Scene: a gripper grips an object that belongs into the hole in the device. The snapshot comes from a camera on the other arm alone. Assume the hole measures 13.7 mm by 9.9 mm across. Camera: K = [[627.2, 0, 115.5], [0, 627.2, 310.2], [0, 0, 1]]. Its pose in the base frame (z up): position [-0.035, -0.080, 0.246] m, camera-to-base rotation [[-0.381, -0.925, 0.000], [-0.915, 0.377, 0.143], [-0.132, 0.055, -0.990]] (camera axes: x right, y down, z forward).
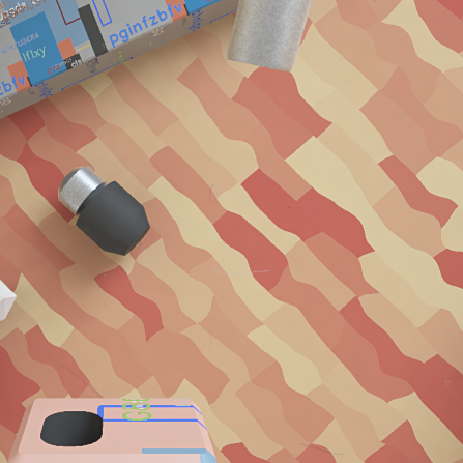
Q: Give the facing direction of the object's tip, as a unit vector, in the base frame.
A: [-0.76, 0.56, -0.33]

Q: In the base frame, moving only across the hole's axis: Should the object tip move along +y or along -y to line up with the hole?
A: +y

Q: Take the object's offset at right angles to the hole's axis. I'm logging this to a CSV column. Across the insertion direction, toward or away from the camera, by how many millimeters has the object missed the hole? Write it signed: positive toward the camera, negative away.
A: -4.0

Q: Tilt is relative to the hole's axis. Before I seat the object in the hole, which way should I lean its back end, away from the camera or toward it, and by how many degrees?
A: Away from the camera, by 10 degrees.

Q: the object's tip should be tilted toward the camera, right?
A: yes

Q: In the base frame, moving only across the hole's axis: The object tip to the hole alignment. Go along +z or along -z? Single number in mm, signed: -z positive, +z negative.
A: -5.7

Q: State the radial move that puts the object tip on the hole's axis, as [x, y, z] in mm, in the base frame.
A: [10.1, 25.3, 5.7]

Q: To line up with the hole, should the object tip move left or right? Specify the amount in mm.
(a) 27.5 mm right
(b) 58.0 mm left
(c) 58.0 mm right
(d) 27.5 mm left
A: d

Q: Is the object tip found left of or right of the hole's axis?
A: Right

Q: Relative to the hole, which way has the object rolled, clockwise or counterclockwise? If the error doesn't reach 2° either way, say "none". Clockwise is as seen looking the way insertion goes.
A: Clockwise

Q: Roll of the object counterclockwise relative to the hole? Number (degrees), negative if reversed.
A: -10

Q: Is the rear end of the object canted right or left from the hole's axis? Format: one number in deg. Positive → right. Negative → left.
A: 11

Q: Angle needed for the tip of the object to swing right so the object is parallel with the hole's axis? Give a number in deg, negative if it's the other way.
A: 11
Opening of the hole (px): (72, 427)
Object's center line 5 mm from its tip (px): (267, 28)
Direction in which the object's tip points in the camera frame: [-0.18, 0.90, 0.41]
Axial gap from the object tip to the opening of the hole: 55.8 mm
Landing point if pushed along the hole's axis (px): (239, 422)
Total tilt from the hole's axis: 15°
